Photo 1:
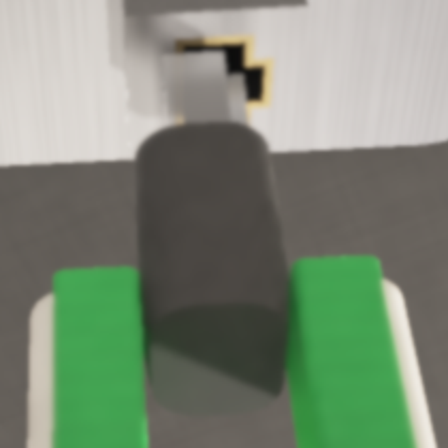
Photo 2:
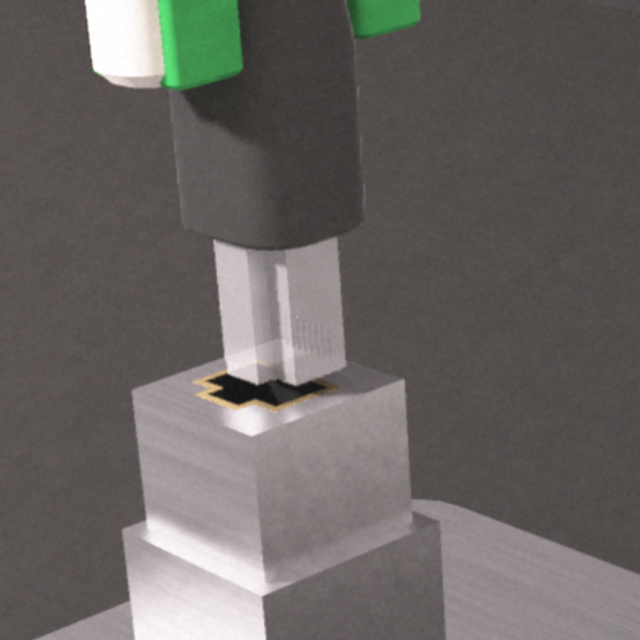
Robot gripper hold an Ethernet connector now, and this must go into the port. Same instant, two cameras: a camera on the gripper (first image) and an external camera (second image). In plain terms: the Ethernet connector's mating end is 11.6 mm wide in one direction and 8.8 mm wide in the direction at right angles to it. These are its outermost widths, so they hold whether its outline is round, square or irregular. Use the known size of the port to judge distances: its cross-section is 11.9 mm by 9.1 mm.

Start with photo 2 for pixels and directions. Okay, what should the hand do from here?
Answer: Shift the Ethernet connector 2.1 mm to the left and 1.4 mm nearer to the camera. Then guide it straight in.
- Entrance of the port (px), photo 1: x=213, y=86
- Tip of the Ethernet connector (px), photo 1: x=192, y=93
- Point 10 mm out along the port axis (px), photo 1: x=220, y=145
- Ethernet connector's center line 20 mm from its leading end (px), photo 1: x=204, y=218
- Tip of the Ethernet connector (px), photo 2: x=284, y=365
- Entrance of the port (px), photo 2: x=265, y=384
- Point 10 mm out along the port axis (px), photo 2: x=257, y=291
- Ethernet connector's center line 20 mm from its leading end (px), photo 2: x=269, y=176
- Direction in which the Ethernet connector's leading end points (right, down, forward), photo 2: [0.12, 0.90, 0.42]
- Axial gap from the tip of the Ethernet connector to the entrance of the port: 1.3 mm
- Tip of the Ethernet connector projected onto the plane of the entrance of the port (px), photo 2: x=285, y=377
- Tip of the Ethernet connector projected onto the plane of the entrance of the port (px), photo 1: x=191, y=86
